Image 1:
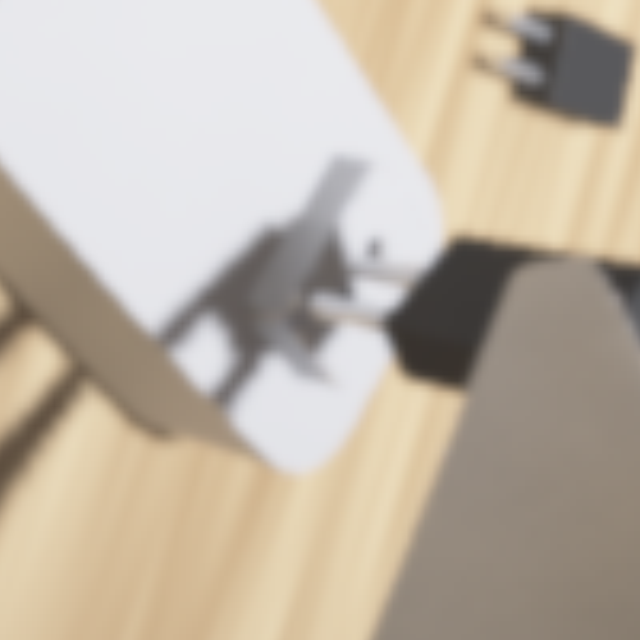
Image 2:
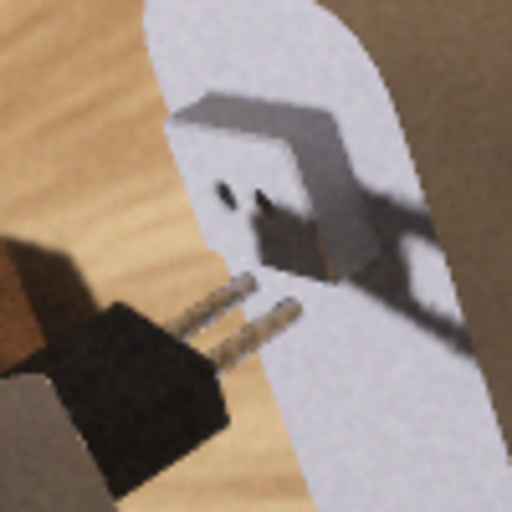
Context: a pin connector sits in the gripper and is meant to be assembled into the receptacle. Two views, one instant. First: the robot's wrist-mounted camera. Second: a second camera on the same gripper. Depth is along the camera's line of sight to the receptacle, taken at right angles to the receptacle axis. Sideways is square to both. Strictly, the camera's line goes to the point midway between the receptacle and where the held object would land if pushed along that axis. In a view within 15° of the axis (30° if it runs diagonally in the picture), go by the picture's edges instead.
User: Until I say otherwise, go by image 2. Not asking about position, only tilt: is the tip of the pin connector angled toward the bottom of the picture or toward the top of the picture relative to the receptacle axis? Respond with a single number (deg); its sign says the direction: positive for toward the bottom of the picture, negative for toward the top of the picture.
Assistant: -2
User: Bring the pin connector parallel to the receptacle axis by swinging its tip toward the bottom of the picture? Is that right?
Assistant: Yes
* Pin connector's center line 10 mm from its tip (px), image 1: (436, 306)
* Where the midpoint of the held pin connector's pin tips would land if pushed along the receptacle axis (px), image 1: (311, 279)
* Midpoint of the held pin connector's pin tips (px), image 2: (273, 294)
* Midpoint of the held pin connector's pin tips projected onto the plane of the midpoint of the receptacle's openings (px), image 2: (299, 277)
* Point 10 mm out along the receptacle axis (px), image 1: (461, 298)
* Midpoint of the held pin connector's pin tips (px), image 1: (335, 285)
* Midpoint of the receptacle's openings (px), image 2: (243, 202)
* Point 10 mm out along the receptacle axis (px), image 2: (134, 265)
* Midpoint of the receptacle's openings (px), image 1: (362, 276)
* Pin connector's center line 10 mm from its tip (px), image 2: (165, 367)
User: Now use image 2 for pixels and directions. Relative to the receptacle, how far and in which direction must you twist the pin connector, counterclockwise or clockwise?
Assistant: Twist it 15° counterclockwise.
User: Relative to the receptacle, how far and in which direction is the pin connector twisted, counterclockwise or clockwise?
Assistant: It's twisted 15° clockwise.
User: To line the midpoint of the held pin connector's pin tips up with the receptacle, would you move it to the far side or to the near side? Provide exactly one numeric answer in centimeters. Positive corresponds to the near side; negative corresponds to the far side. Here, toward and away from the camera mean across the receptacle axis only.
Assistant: -0.13
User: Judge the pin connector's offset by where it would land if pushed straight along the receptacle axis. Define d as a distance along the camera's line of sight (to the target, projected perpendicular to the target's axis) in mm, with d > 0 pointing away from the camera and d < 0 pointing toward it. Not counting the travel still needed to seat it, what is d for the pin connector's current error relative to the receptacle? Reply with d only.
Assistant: -1.3
